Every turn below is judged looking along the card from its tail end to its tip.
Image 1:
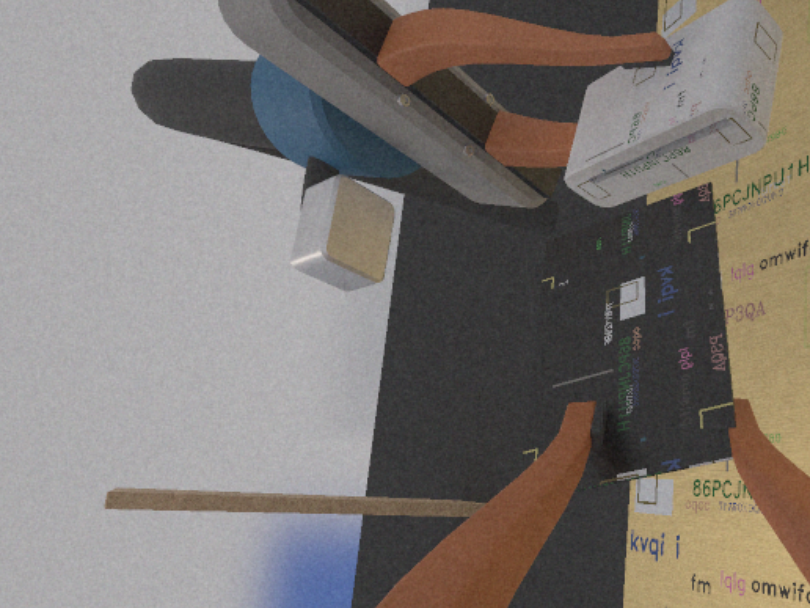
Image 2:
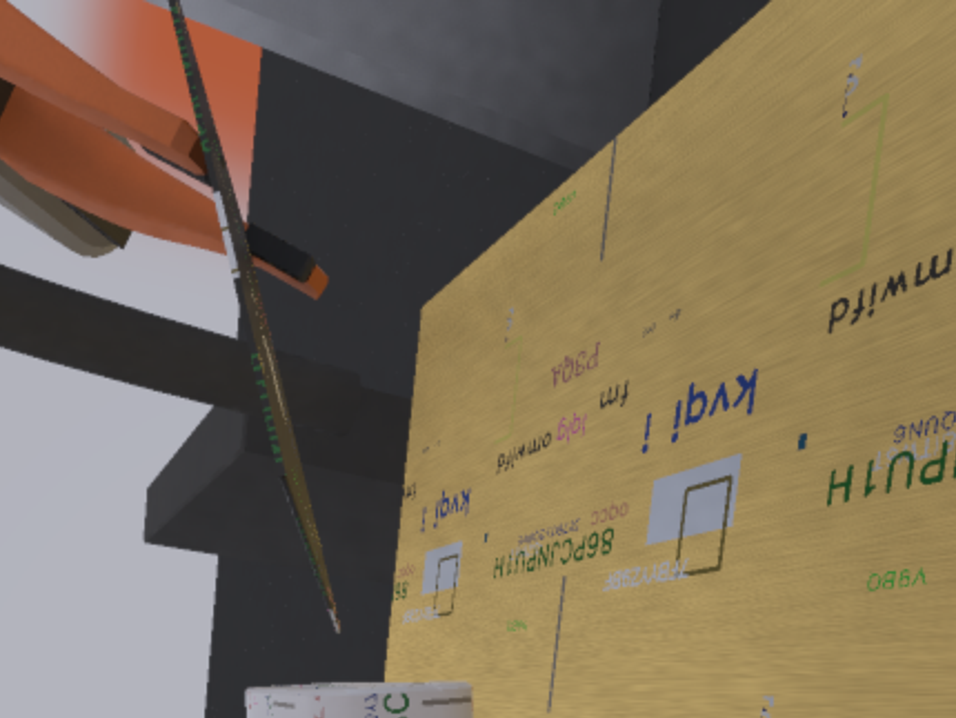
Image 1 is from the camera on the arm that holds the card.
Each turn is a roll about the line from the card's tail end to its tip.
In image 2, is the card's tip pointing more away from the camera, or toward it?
toward
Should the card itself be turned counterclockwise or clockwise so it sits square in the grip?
clockwise
